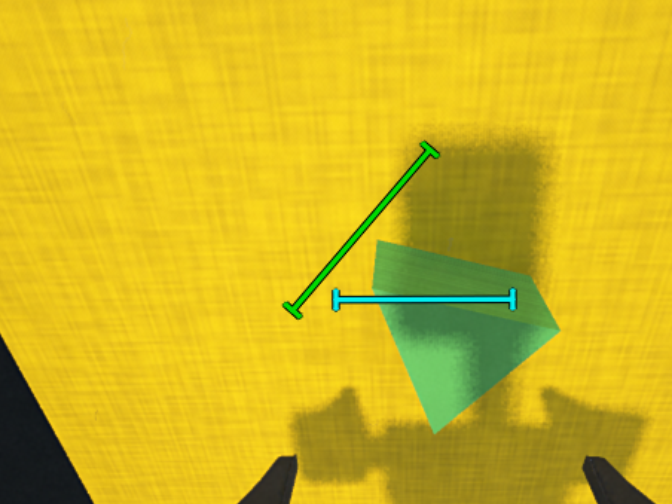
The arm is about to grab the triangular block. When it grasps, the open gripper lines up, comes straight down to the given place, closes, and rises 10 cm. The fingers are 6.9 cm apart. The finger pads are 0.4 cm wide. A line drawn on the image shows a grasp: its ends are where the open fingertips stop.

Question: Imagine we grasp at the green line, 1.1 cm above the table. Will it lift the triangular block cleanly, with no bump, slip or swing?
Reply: No.
